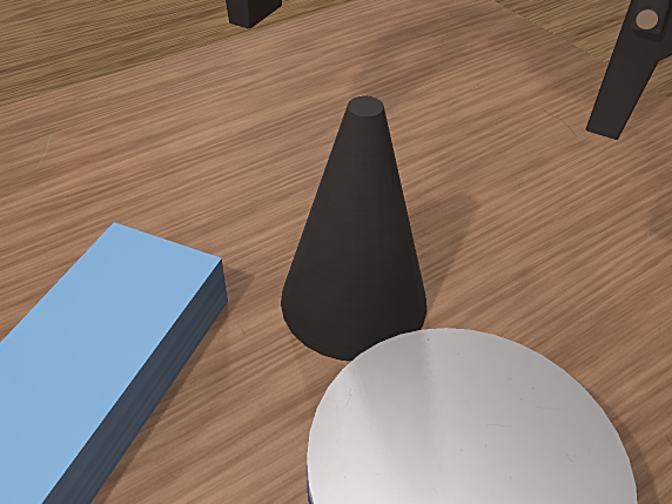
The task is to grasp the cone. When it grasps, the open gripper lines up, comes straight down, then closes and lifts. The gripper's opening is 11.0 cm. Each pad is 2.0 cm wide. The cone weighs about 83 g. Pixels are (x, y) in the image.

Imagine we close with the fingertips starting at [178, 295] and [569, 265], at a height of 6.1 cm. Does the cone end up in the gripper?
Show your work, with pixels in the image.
Way in: clear.
Between the pads: nothing. They close 2.0 cm to the side of it.
Answer: No.
